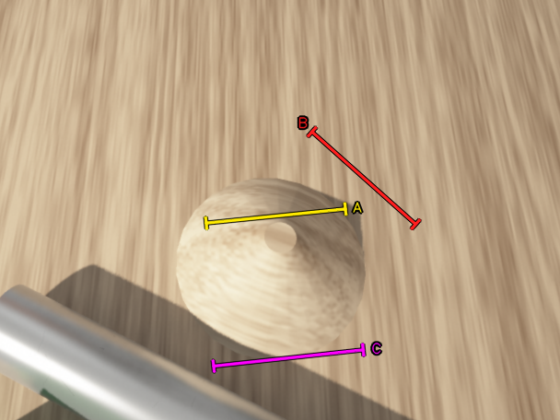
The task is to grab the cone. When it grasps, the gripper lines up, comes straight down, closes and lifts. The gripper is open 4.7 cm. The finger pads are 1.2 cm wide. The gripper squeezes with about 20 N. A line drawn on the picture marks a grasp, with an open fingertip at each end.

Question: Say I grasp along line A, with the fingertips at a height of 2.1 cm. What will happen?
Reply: It slips out of the fingers as they lift.
